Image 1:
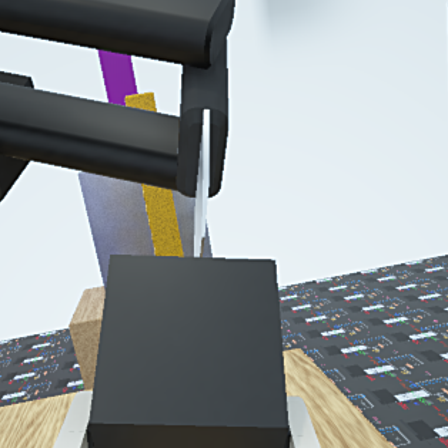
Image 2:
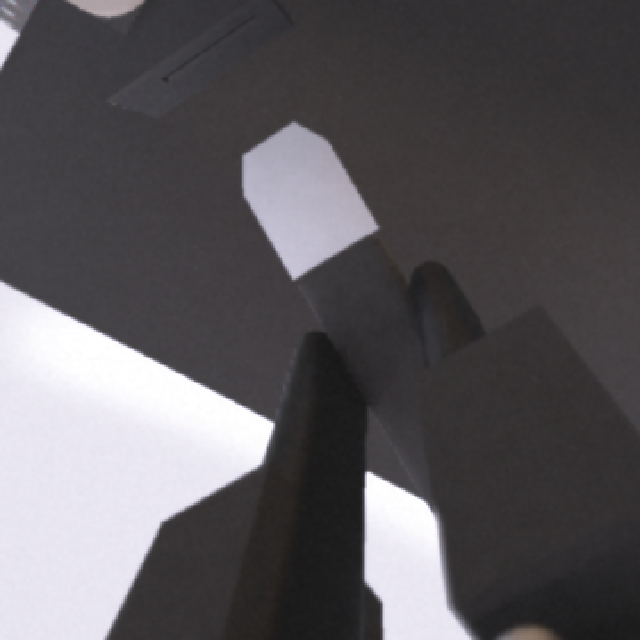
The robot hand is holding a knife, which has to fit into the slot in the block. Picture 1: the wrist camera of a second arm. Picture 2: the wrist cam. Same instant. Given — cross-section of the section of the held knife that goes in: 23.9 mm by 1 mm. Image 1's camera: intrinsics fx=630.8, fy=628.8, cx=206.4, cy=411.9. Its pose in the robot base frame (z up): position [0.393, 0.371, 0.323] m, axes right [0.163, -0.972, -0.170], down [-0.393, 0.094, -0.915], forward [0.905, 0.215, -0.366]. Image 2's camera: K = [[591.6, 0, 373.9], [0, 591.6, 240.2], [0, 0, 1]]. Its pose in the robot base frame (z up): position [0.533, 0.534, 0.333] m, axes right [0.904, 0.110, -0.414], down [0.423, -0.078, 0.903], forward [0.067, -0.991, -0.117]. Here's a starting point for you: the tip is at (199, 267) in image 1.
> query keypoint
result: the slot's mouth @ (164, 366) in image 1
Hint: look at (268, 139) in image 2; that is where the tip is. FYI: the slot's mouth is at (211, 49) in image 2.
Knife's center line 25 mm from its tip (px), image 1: (201, 181)
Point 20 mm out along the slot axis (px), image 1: (169, 279)
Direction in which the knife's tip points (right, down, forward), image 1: [0.00, 0.84, -0.54]
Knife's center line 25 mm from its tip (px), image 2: (321, 230)
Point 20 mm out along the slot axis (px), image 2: (255, 123)
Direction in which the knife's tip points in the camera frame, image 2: [-0.51, -0.86, 0.04]
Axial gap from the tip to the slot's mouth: 23.0 mm
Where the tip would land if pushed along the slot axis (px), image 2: (219, 57)
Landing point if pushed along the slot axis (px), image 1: (198, 365)

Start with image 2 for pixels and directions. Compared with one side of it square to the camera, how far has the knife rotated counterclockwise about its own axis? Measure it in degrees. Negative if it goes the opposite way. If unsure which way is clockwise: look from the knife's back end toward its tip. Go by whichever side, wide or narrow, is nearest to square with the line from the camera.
14.7

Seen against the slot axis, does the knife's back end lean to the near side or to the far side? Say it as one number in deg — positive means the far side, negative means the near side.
0.1

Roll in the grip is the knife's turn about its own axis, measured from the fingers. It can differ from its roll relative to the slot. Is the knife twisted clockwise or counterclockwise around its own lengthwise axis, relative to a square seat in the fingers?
Counterclockwise

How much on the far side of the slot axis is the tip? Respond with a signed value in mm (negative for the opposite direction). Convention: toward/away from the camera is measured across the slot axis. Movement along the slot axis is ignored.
5.6

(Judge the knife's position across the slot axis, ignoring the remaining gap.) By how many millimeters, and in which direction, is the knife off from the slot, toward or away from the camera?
5.6 mm away from the camera

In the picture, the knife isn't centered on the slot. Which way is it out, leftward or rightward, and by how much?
Rightward, 0.7 mm

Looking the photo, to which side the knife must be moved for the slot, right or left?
Left

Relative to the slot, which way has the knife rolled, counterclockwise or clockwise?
Counterclockwise
